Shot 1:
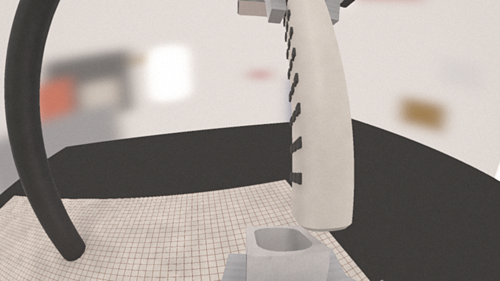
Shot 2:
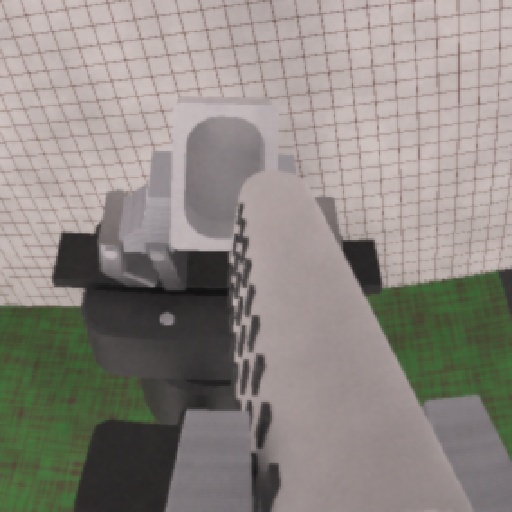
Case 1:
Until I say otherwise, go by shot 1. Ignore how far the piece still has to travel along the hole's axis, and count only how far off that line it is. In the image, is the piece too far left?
No

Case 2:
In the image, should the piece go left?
Yes

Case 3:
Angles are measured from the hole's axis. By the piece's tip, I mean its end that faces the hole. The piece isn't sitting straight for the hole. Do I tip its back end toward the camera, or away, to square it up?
Away

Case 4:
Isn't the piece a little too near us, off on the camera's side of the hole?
Yes
